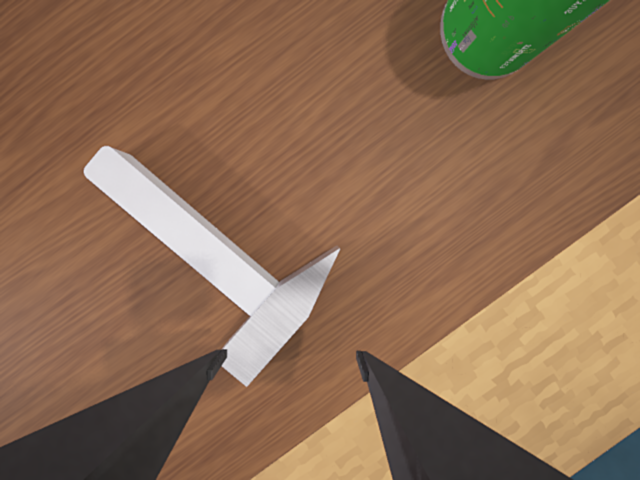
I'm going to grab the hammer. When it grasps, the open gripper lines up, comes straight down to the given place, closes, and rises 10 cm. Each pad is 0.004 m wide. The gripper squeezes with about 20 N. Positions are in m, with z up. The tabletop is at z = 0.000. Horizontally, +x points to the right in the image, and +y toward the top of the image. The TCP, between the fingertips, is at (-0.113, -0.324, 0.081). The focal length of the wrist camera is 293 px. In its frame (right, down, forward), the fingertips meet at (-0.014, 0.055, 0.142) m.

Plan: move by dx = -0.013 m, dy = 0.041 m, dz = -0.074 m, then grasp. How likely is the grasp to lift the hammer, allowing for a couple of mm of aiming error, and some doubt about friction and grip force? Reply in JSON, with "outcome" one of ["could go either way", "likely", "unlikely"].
{"outcome": "unlikely"}

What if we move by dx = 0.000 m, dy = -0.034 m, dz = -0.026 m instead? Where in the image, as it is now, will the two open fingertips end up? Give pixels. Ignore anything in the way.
(242, 390) and (349, 391)

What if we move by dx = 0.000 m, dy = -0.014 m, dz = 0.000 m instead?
(228, 380) and (355, 381)
